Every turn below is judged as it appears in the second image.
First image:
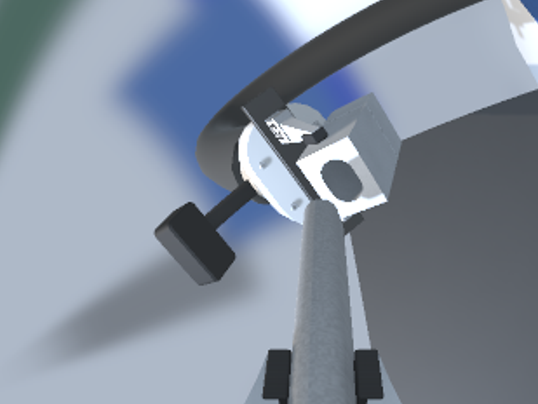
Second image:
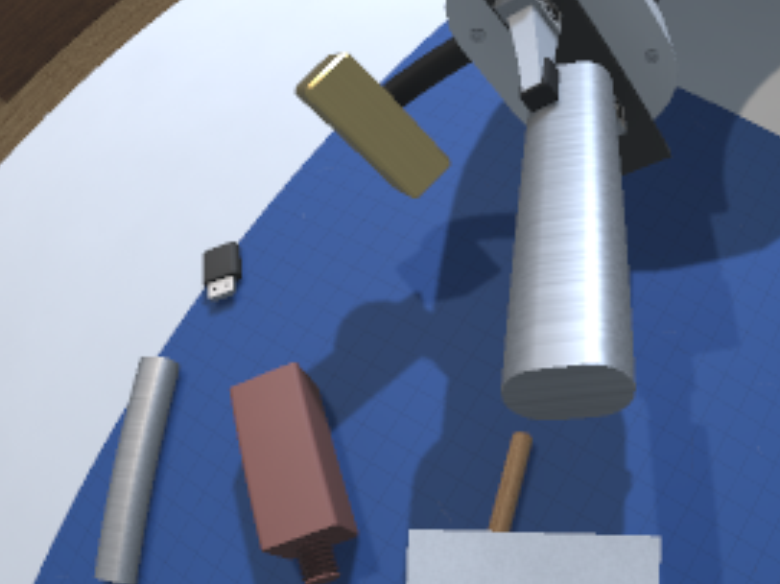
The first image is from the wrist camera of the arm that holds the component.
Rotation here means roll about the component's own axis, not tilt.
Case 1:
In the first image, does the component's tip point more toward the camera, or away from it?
Away
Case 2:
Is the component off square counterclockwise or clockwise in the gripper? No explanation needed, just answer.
Clockwise
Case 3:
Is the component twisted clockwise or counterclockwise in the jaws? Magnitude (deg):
Clockwise, 19°
